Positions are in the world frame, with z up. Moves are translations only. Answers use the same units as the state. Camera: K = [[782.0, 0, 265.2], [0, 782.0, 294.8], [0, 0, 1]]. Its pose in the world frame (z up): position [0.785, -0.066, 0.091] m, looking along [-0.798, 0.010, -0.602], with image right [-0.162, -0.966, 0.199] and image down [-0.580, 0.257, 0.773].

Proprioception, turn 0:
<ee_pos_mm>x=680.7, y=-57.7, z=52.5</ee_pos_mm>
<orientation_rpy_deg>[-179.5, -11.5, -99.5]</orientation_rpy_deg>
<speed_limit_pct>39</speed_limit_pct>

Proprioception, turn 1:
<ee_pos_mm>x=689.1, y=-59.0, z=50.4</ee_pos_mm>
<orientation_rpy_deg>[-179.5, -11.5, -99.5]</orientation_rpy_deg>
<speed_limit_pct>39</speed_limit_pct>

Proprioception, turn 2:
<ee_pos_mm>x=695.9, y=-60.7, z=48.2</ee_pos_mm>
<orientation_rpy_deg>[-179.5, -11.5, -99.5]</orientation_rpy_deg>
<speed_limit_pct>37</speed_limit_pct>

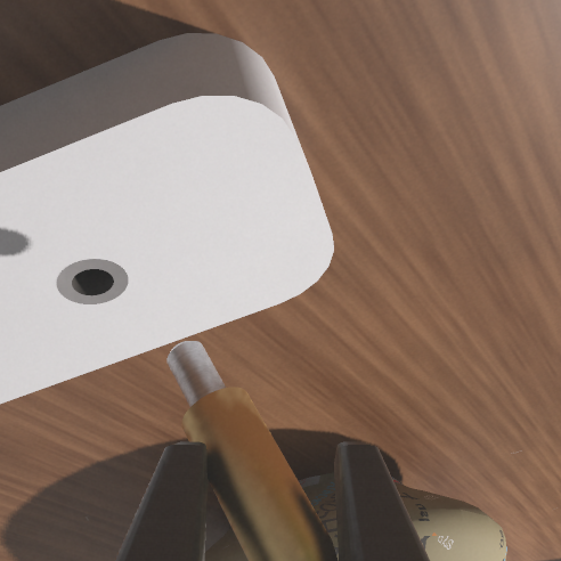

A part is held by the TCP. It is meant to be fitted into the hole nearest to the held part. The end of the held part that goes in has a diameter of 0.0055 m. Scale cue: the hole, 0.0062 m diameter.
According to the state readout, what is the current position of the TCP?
x=695.9, y=-60.7, z=48.2
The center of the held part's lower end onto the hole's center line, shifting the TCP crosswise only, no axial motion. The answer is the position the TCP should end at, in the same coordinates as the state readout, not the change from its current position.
x=697.2, y=-49.1, z=48.2
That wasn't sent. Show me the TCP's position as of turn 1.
x=689.1, y=-59.0, z=50.4
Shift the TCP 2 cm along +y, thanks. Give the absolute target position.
x=695.9, y=-40.7, z=48.2
